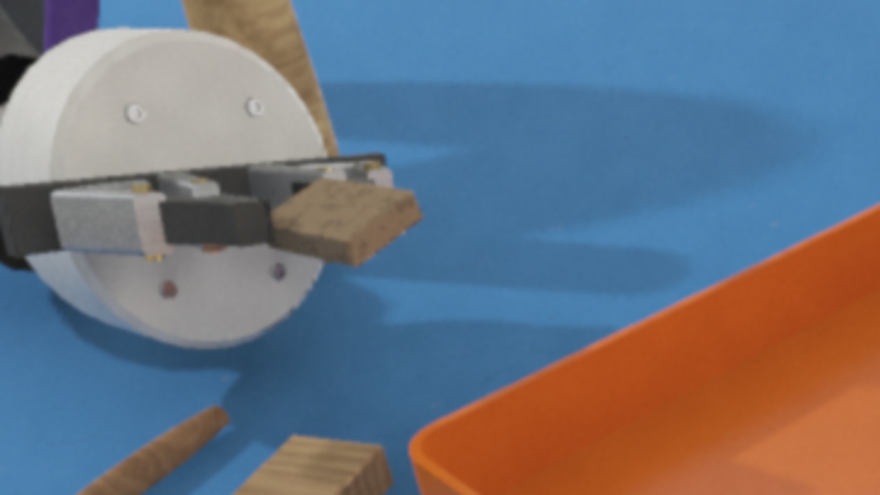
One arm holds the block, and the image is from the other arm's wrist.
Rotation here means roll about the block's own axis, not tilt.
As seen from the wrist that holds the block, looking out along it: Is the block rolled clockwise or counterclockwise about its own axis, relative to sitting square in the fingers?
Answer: clockwise
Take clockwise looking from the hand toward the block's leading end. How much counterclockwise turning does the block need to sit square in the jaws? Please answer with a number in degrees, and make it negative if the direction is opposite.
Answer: +24
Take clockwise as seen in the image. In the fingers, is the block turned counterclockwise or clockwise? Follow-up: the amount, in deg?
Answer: 24 deg counterclockwise
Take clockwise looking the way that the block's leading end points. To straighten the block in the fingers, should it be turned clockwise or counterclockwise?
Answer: counterclockwise
